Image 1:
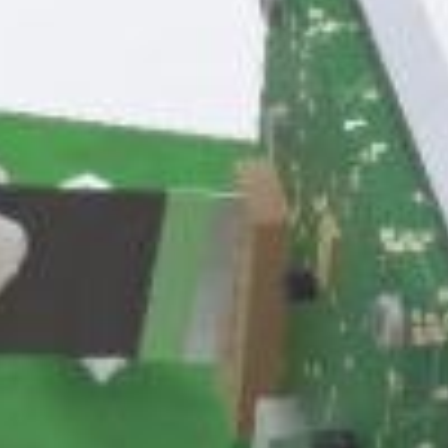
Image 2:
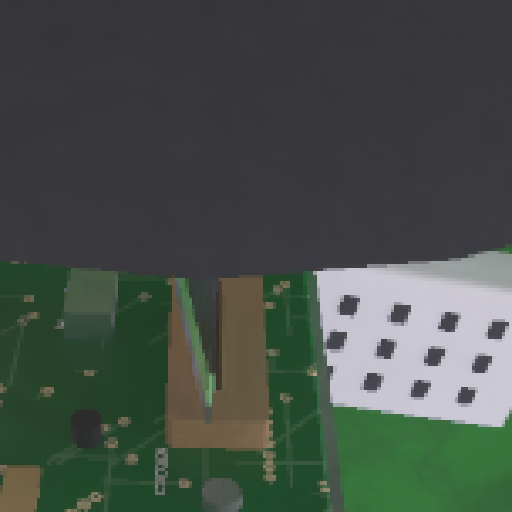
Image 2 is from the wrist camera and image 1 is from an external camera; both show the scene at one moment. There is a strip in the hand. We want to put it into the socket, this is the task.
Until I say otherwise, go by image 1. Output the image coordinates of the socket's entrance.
(234, 303)
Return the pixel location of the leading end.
(228, 278)
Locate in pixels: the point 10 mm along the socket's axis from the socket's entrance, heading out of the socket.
(158, 310)
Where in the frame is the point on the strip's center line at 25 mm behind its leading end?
(38, 271)
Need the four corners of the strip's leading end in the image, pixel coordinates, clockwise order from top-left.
(243, 195), (244, 198), (213, 360), (212, 357)
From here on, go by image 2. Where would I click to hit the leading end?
(191, 353)
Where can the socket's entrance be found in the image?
(217, 330)
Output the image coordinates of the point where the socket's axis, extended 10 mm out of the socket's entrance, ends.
(220, 274)
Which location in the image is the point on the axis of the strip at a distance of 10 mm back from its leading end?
(193, 303)
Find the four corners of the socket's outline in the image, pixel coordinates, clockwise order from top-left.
(213, 279), (220, 279), (222, 388), (214, 388)
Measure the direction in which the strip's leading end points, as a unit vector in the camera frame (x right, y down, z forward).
[-0.03, 0.72, 0.70]
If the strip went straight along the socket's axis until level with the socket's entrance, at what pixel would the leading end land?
(191, 364)
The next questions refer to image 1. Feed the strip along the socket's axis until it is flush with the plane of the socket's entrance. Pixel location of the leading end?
(243, 277)
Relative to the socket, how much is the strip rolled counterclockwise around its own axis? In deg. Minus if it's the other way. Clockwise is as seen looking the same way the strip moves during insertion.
+11
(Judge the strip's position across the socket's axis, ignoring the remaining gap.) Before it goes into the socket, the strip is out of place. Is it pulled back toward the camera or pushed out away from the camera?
Pulled back
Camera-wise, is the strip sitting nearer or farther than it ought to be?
nearer
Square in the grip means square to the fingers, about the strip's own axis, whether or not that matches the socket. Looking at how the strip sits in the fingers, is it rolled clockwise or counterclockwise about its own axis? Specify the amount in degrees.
Counterclockwise, 11 degrees
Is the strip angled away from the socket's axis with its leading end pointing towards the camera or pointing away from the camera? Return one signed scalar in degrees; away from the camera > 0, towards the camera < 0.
+6
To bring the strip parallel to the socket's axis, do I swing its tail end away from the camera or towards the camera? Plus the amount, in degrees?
Away, 6 degrees
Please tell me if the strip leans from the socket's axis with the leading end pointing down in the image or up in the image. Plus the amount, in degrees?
Down, 7 degrees
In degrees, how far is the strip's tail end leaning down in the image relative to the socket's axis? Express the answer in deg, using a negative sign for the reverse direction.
-7
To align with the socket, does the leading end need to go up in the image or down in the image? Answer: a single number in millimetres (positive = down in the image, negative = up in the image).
+3.3
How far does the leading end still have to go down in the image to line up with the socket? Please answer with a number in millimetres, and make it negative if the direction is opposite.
+3.3
